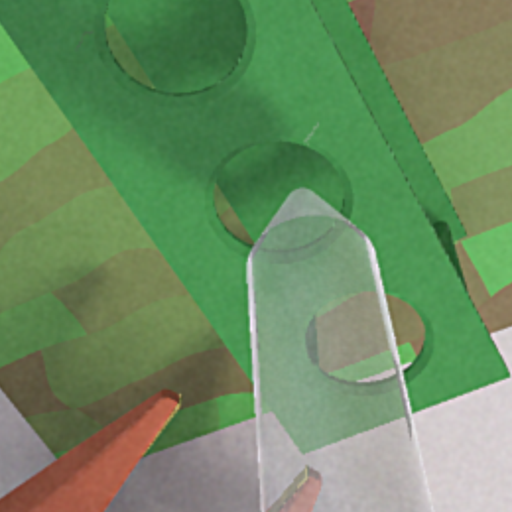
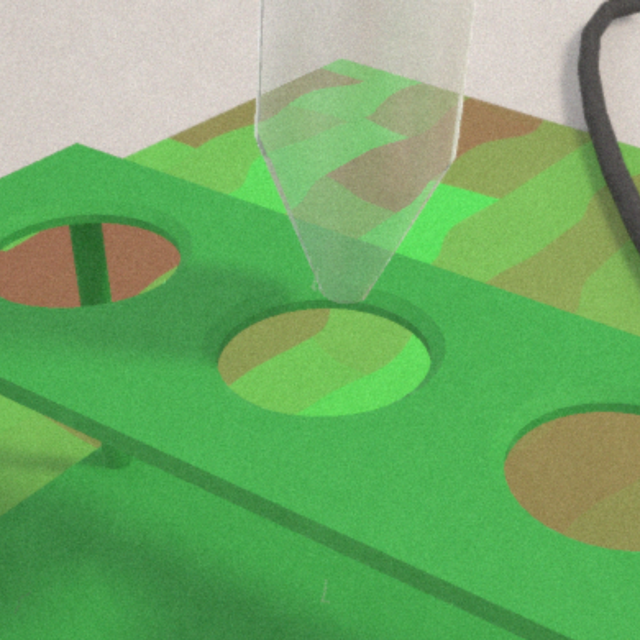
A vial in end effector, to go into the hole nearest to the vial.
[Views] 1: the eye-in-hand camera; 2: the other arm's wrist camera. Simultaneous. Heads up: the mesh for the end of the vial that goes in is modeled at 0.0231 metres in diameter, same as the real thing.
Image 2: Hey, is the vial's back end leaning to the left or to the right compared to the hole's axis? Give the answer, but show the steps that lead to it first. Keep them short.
Tip at [344, 291]
30 mm back along its center line: [362, 63]
If it were straight, that would be at [341, 58]
The difference has a component of 21.1 px to the right
At about 9.05 px/mm, that's 21.1 / 9.05 = 2.3 mm
Its back end leans asin(2.3 / 30) = 4° that way, so its tip points to the left
Answer: Right

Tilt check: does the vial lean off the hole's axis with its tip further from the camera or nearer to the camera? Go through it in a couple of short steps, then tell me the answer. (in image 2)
Tip at [344, 291]
30 mm back along its center line: [362, 63]
If it were straight, that would be at [341, 58]
The difference has a component of 4.3 px nearer to the camera
At about 3.35 px/mm, that's 4.3 / 3.35 = 1.3 mm
Its back end leans asin(1.3 / 30) = 2° that way, so its tip points further from the camera
Answer: Further

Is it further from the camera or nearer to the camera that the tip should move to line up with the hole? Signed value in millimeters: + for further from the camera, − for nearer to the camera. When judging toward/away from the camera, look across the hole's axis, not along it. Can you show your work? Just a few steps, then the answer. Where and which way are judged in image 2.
Image 2: tip at [344, 291], hole at [324, 345]
Image 1: tip at [302, 200], hole at [278, 202]
Let g be the gap along the axis, d the offset away from image 2's camera, and s the offset to the right in image 2
s ≈ 2.6 mm
In image 2 it looks 6.7 mm out along the axis: 0.84 g + 0.55 d - 0.01 s = 6.7
In image 1 it looks -0.3 mm out along the axis: 0.52 g - 0.76 d + 0.39 s = -0.3
Solving: g = 4.7 mm, d = 5.0 mm
Answer: -5.0
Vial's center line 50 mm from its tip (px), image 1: [328, 386]
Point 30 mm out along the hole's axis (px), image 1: [280, 291]
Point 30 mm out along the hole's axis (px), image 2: [319, 116]
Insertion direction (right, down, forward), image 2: [-0.04, 0.82, 0.57]
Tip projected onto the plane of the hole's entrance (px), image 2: [344, 323]
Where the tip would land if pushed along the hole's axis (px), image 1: [301, 188]
